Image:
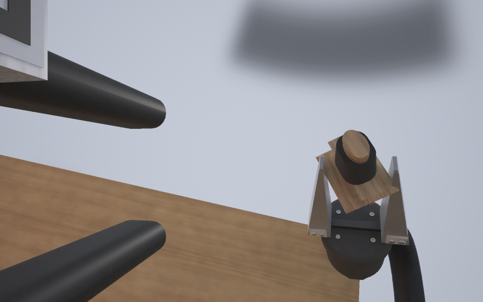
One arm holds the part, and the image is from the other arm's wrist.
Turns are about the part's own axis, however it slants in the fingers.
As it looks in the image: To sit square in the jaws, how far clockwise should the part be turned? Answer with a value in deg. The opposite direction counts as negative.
28.1
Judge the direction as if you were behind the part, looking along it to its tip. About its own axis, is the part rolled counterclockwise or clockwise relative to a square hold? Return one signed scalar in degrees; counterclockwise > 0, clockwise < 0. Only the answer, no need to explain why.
-28.1
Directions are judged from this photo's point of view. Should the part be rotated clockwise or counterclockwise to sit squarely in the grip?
clockwise
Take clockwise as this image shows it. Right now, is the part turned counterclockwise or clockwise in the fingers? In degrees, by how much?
counterclockwise, 28.1°
